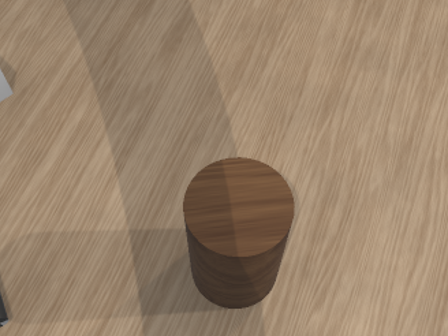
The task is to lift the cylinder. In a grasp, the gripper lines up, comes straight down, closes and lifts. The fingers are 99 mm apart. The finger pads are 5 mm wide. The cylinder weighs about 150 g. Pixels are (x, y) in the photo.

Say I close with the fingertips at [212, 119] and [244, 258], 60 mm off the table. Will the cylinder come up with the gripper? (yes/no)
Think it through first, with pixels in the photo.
Way in: a finger hits the cylinder at [251, 236].
Answer: no
